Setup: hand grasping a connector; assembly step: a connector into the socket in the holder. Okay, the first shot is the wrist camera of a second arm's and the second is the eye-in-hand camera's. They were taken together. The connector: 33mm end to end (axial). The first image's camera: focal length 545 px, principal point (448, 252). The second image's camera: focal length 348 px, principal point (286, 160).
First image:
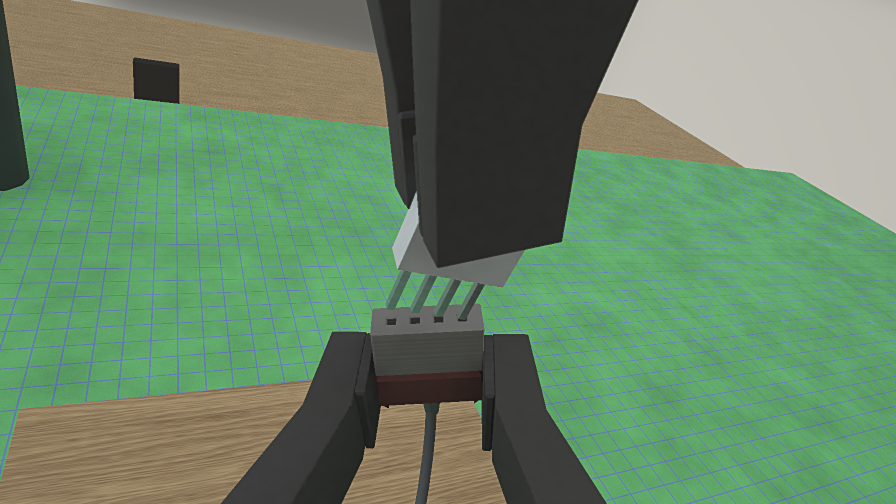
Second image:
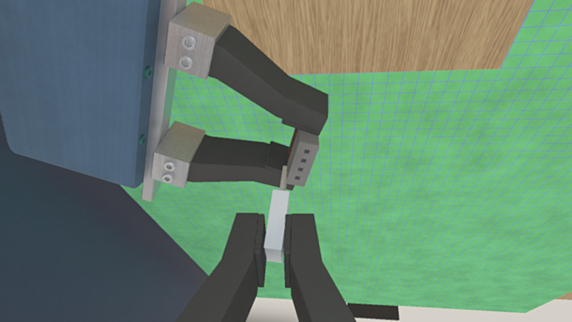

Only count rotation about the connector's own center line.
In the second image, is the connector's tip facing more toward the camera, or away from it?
Away
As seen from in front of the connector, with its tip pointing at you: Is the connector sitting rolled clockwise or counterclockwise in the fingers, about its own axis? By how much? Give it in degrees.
2.2 degrees counterclockwise
